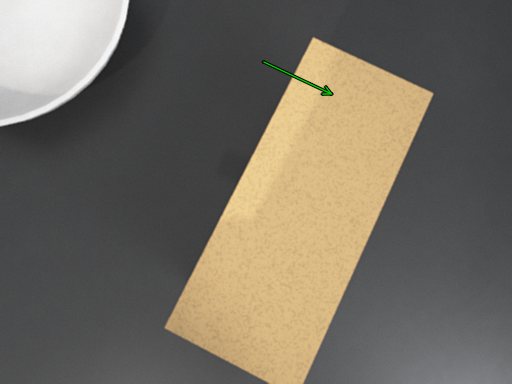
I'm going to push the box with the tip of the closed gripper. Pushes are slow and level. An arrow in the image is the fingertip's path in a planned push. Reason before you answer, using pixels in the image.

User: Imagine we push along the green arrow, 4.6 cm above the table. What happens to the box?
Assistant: Center of mass: (293, 213)
Path: (263, 61) to (331, 93)
Looking along the push, its line passes 6.2 cm left of the center of mass.
Pushing on the left turns it clockwise.
Answer: It slides, and turns clockwise by about 20° (seen from above).
